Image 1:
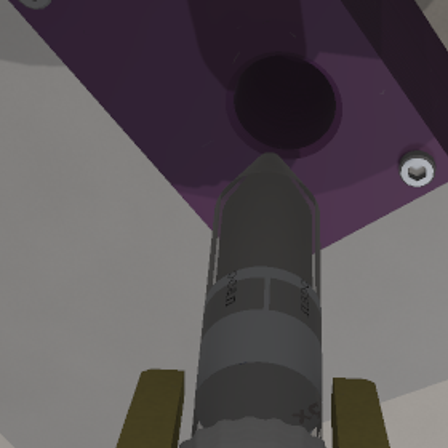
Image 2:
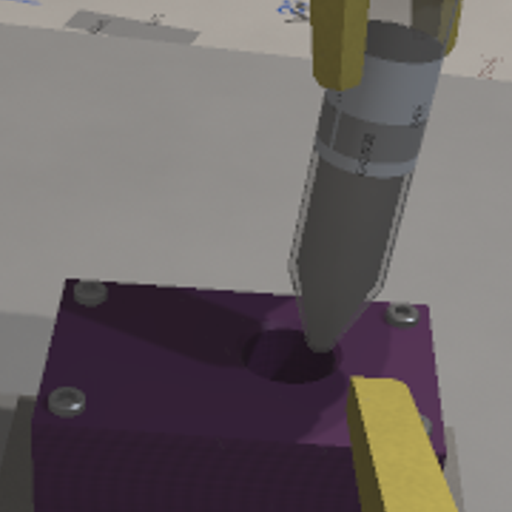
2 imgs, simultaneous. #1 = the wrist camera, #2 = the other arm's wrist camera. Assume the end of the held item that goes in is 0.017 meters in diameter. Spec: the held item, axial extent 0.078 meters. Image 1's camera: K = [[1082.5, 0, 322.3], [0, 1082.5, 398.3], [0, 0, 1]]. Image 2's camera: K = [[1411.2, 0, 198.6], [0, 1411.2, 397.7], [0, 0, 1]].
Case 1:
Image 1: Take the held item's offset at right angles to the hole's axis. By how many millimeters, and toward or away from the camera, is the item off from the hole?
7.7 mm away from the camera.
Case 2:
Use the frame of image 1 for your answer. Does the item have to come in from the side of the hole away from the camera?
Yes
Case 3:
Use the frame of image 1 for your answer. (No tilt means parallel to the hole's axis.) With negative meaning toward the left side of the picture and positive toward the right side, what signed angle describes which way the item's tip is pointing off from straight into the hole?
-6.1°
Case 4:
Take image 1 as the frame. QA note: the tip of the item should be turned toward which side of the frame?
Right
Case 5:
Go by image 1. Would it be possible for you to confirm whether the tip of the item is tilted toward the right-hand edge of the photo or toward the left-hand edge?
It is tilted toward the left-hand edge.
